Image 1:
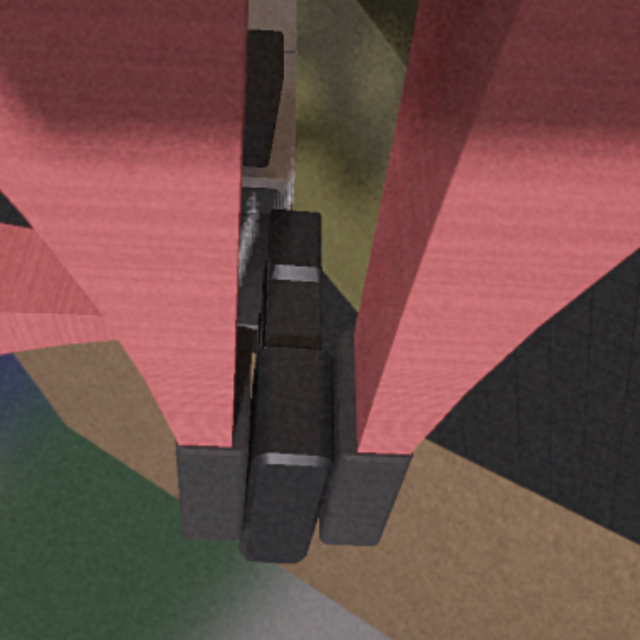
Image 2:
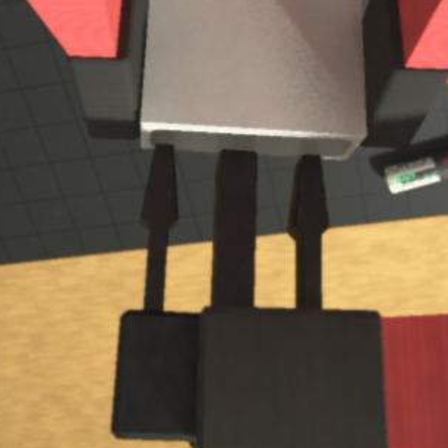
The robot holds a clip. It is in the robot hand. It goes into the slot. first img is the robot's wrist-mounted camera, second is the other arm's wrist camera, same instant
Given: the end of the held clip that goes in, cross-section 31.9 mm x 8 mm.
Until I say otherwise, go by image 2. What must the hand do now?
Shift the clip 0.23 cm right and 0.64 cm to the near side. Then push it straight in.

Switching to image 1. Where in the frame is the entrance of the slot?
(248, 262)

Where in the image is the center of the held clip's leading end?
(287, 272)

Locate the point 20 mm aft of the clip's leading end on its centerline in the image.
(285, 370)

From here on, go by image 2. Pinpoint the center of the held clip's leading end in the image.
(236, 156)

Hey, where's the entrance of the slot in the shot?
(250, 143)

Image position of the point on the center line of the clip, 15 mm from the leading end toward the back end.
(233, 240)

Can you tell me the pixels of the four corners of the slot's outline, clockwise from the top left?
(150, 128), (354, 140), (341, 157), (150, 146)

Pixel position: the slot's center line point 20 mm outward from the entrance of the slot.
(247, 262)

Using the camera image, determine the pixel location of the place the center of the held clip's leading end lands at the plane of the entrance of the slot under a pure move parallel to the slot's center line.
(236, 154)

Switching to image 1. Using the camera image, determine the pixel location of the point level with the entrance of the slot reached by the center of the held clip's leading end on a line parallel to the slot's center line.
(287, 271)
